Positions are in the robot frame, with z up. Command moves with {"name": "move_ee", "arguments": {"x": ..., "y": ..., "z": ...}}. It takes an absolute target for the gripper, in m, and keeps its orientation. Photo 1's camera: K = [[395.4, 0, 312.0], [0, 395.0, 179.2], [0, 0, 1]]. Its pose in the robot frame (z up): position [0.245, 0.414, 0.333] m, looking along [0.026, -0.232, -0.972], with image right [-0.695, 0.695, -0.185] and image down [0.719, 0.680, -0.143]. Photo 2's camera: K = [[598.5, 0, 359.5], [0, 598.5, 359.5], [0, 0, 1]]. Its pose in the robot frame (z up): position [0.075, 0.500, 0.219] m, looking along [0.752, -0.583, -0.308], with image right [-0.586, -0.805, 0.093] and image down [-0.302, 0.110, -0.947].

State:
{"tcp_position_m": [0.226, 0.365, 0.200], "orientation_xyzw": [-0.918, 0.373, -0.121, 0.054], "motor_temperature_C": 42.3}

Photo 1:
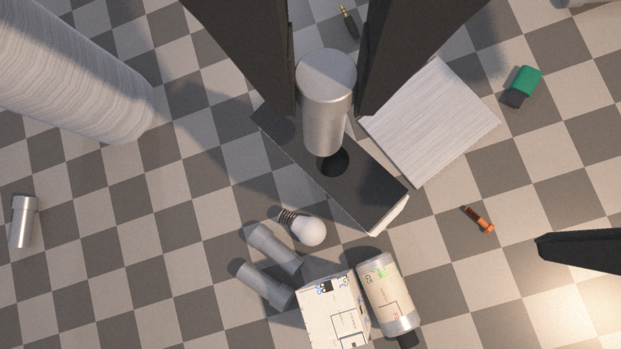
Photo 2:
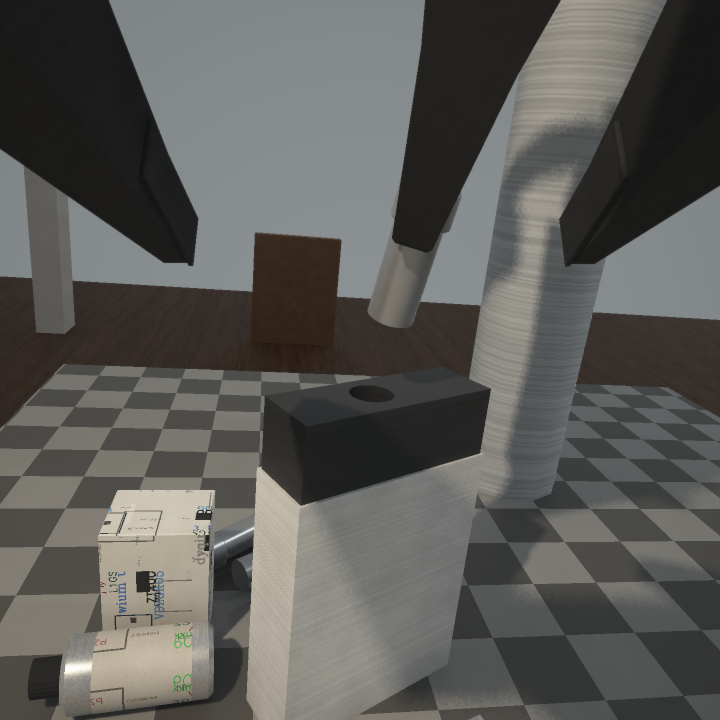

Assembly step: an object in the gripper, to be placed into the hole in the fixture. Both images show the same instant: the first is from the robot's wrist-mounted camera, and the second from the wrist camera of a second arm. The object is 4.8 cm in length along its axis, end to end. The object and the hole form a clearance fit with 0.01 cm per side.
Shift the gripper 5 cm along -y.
{"name": "move_ee", "arguments": {"x": 0.226, "y": 0.315, "z": 0.200}}
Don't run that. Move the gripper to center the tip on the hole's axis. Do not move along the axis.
{"name": "move_ee", "arguments": {"x": 0.229, "y": 0.368, "z": 0.200}}
